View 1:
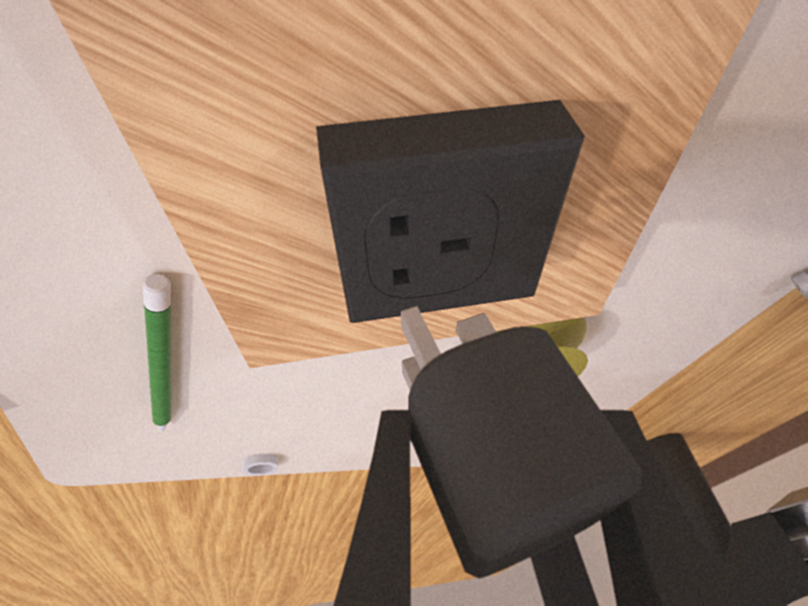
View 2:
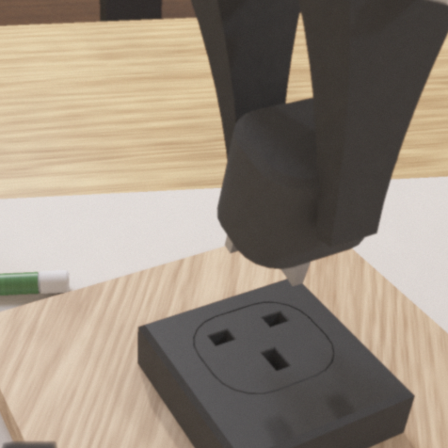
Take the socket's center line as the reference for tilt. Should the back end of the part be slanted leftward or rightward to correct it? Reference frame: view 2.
It should be slanted leftward.
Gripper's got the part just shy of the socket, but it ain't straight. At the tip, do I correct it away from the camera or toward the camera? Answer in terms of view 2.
Toward
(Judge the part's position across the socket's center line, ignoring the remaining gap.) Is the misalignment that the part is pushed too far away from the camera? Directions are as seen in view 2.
Yes
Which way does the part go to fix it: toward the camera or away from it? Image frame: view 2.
Toward the camera, 6.0 mm.
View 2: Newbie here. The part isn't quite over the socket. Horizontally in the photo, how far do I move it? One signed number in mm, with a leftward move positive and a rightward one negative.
+1.3 mm
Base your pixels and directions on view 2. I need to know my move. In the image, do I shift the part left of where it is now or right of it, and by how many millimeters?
Left of it, 1.3 mm
